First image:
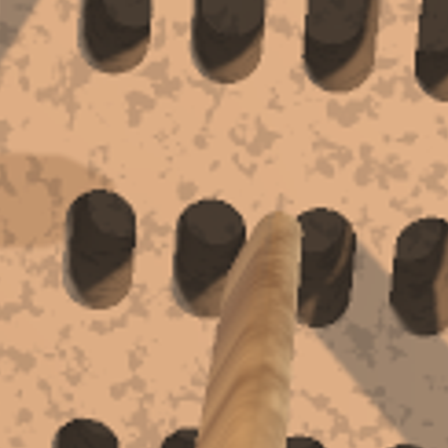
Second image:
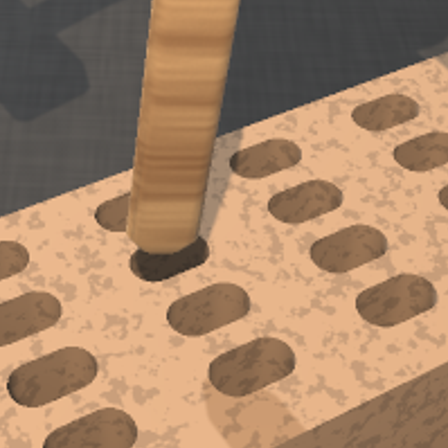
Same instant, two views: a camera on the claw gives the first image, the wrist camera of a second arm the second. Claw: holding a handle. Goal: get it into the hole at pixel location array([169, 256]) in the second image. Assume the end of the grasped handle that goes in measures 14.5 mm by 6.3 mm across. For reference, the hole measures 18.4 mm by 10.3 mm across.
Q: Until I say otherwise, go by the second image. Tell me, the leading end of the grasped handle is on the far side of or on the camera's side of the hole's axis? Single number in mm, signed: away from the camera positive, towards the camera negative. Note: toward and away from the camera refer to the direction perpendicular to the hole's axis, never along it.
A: -10.9
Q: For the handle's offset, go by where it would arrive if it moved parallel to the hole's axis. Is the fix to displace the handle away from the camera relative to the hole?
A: Yes
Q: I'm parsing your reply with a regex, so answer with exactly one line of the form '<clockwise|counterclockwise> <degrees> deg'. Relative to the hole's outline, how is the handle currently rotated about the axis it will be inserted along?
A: clockwise 24.0 deg
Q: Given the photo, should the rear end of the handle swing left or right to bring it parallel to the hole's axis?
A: left
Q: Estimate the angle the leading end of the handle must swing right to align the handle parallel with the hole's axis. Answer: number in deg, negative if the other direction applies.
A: 3.7
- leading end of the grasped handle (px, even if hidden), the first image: [265, 247]
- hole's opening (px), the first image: [318, 268]
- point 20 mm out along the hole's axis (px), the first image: [320, 316]
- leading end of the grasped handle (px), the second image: [160, 245]
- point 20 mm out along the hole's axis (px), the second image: [173, 190]
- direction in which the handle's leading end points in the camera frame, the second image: [-0.06, 0.77, 0.63]
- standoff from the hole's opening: 15.4 mm
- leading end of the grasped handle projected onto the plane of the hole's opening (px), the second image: [158, 295]
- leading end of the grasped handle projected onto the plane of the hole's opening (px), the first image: [266, 214]
